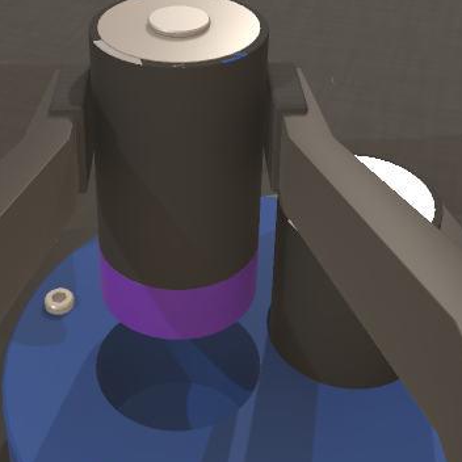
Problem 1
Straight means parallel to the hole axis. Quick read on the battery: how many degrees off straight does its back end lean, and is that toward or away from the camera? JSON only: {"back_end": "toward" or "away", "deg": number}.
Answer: {"back_end": "away", "deg": 2}

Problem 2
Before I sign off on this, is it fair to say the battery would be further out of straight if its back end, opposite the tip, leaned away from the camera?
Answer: Yes

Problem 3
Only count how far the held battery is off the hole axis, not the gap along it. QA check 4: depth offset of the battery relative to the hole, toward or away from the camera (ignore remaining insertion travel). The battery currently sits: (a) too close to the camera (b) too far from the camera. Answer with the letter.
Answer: b

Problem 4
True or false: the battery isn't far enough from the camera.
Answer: False
